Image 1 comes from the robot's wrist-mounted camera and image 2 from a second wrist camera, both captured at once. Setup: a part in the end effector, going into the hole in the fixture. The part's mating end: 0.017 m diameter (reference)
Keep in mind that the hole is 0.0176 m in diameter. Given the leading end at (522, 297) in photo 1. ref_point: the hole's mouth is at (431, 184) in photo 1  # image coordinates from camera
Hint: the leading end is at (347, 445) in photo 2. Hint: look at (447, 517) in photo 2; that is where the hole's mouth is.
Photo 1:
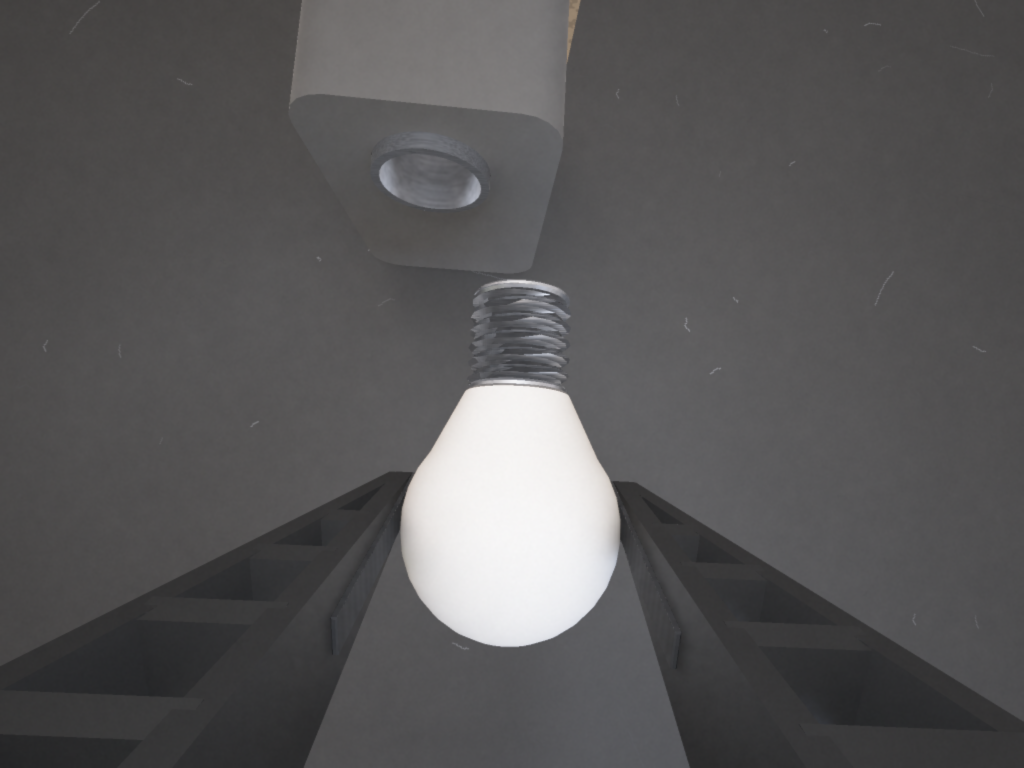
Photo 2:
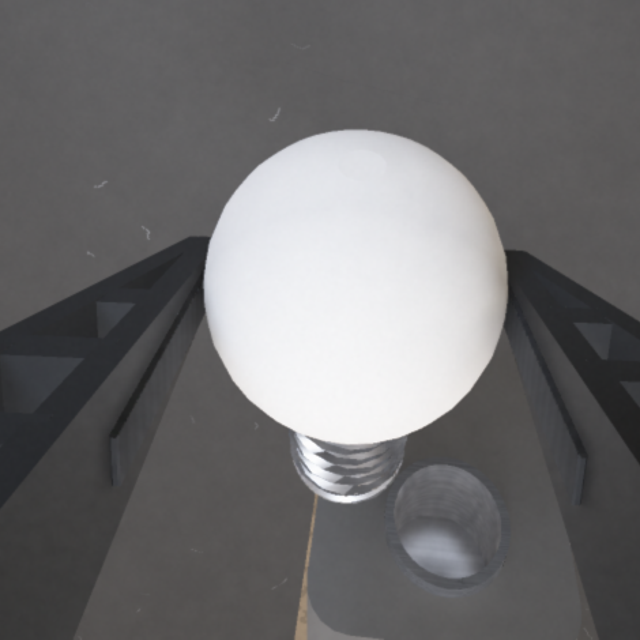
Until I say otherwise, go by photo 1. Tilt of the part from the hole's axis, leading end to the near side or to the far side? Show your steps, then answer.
Leading end at (522, 297)
50 mm back along its center line: (506, 611)
If it were straight, that would be at (505, 604)
The difference has a component of 8.3 px to the near side
At about 2.37 px/mm, that's 8.3 / 2.37 = 3.5 mm
Its tail end leans asin(3.5 / 50) = 4° that way, so its leading end points to the far side
Final answer: Far side
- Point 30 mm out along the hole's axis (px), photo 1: (417, 351)
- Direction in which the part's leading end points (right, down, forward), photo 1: [0.05, -0.98, 0.19]
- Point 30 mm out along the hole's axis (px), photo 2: (472, 406)
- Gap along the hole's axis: 19.7 mm
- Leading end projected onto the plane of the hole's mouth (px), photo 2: (343, 515)
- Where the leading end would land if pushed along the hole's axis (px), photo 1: (527, 188)
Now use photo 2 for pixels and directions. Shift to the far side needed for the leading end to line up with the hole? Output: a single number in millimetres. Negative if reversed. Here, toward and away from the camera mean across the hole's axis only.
3.2
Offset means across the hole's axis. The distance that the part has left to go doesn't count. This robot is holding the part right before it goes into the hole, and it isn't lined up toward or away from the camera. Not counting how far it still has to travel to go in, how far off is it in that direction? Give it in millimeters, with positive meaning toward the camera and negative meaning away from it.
+3.2 mm
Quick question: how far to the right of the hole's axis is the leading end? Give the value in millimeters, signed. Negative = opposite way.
-16.8
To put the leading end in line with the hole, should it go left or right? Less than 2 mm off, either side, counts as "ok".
Right
